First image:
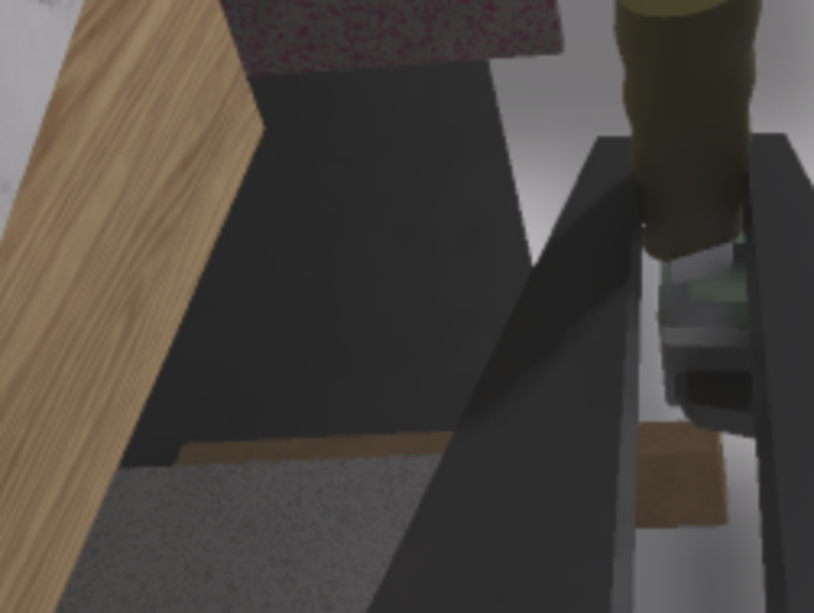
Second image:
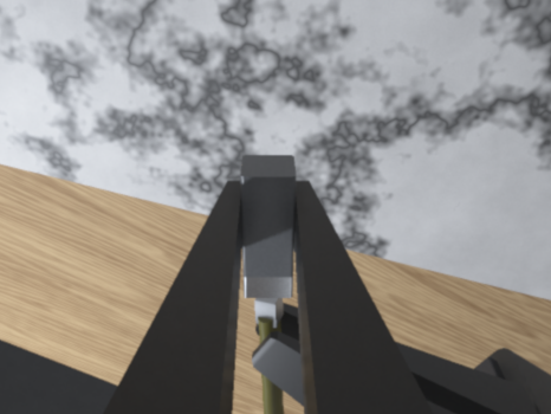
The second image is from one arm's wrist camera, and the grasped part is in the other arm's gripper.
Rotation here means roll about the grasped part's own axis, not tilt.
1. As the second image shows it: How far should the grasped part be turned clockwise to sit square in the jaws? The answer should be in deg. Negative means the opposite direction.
-17
